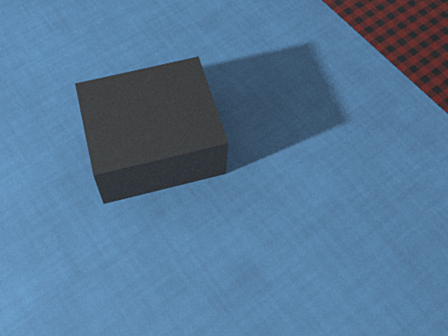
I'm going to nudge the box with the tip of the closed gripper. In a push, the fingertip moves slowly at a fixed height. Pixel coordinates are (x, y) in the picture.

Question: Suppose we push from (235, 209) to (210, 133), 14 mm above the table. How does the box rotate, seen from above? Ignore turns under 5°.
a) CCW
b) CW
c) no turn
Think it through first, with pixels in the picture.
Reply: In the picture, it goes mostly up.
The center of mass is at (151, 129). Projected to the push's height, it's at (152, 137).
The push's line passes right of the center of mass.
Pushing up, right of the center of mass, turns it counterclockwise.
Answer: a
